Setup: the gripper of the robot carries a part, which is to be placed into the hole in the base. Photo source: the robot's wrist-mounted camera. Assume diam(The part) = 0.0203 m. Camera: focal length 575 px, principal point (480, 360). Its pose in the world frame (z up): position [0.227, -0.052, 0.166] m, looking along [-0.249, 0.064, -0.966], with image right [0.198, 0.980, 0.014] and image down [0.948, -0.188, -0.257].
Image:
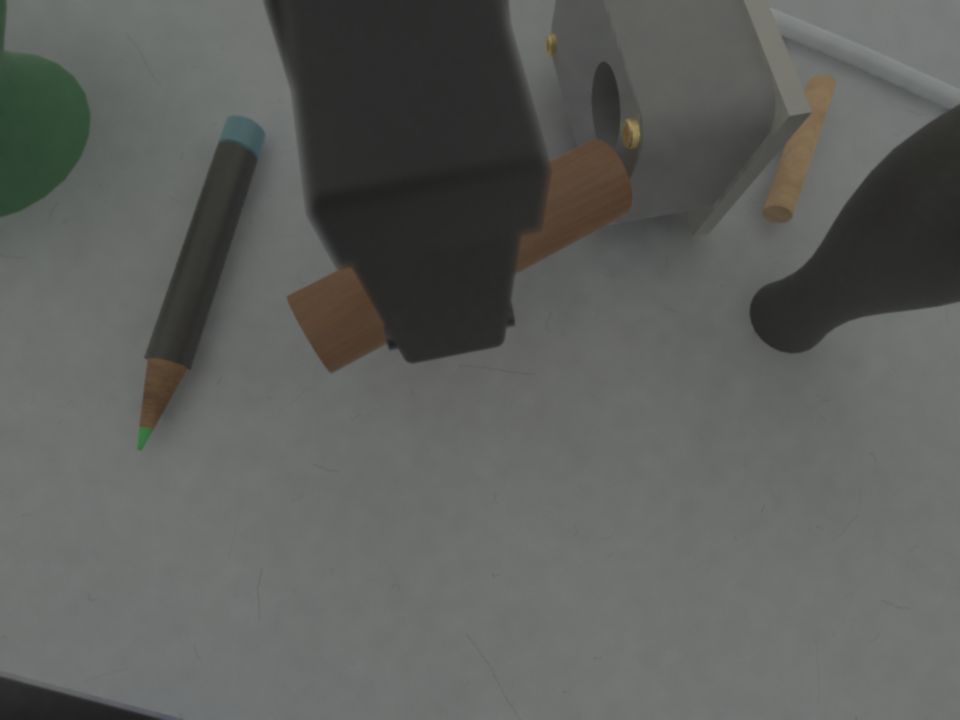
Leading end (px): (607, 178)
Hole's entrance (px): (605, 108)
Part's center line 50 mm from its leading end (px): (433, 270)
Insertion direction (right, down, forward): [0.98, -0.19, 0.06]
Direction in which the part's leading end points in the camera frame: [0.86, -0.48, 0.15]
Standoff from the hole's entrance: 5 mm
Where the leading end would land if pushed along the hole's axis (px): (625, 175)
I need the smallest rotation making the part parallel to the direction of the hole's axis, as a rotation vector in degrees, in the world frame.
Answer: [0, 0, -19]
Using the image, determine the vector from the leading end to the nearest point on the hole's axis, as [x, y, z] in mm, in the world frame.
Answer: [-20.1, 0.0, 0.0]
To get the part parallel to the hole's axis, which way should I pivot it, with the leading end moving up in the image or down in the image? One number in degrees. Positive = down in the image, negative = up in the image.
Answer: 16
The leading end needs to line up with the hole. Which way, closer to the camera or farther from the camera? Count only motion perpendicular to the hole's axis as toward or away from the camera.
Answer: Farther
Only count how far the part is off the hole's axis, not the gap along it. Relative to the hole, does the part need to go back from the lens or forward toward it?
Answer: Back from the lens, 11 mm.
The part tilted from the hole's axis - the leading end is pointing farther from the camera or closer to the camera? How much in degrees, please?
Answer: Farther, 11°
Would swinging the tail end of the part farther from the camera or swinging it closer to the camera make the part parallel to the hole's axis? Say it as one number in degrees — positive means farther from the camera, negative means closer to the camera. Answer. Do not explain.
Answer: 11
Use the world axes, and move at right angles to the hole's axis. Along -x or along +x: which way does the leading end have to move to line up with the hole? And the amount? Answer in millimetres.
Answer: -x, 20 mm
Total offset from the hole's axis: 20 mm
